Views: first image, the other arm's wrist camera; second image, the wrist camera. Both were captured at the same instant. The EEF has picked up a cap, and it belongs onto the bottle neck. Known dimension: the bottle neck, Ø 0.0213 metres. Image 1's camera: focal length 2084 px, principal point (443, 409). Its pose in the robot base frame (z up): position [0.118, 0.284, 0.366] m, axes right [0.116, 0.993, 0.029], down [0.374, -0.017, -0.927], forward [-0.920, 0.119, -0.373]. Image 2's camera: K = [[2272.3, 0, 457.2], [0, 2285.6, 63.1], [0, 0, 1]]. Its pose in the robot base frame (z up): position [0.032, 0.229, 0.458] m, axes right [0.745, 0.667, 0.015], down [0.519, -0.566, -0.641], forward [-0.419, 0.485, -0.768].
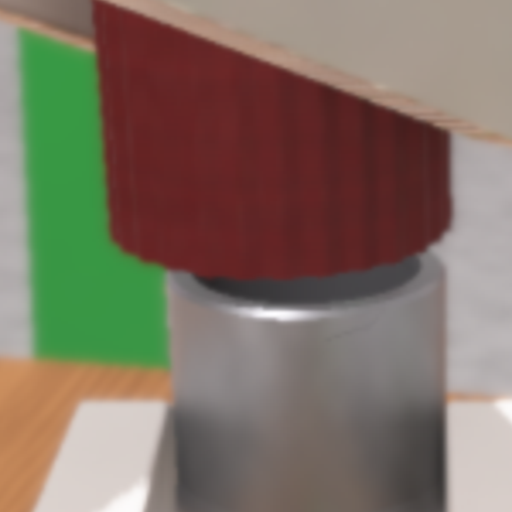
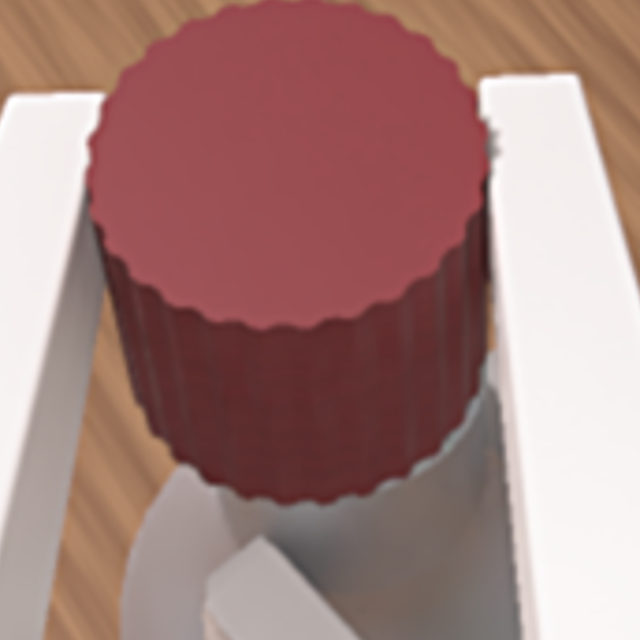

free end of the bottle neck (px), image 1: (306, 266)
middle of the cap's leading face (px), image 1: (281, 224)
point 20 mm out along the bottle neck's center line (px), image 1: (299, 2)
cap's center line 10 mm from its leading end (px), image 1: (276, 94)
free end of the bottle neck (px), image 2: (341, 360)
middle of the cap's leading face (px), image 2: (308, 342)
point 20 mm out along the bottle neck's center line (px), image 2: (328, 202)
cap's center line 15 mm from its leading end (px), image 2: (295, 226)
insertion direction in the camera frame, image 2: [0.00, 0.62, 0.78]
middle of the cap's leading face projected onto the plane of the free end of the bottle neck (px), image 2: (310, 363)
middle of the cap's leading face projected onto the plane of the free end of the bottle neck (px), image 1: (283, 260)
